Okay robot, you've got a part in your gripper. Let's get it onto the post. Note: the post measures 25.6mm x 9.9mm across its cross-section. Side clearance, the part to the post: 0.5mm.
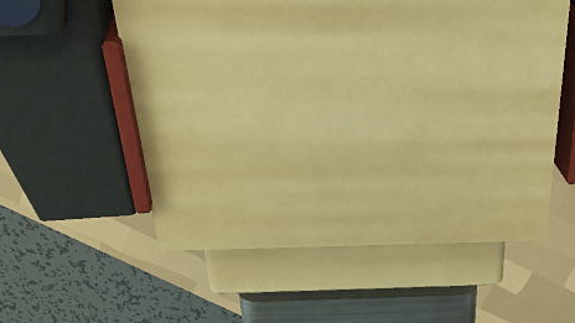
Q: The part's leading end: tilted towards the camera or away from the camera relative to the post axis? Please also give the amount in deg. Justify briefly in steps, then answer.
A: Leading end at (358, 254)
20 mm back along its center line: (350, 75)
If it were straight, that would be at (351, 76)
The difference has a component of 0.4 px away from the camera
At about 3.8 px/mm, that's 0.4 / 3.8 = 0.1 mm
Its back end leans asin(0.1 / 20) = 0° that way
=> 0°
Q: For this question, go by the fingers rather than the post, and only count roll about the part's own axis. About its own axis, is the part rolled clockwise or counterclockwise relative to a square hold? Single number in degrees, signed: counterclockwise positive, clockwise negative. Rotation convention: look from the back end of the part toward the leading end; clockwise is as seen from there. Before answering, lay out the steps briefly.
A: Across its leading end, its midline runs from (216, 258) to (494, 250)
Square in the fingers, that would run from (216, 265) to (491, 243)
So it's rolled about 6° clockwise
=> -6
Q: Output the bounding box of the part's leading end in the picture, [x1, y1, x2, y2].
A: [209, 218, 504, 295]
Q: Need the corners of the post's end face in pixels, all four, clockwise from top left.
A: (244, 252), (468, 246), (479, 294), (236, 302)
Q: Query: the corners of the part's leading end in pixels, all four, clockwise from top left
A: (223, 225), (485, 218), (504, 285), (209, 295)
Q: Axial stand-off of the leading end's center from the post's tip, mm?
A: 2.2 mm
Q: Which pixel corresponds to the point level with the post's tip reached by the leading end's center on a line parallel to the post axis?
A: (358, 271)
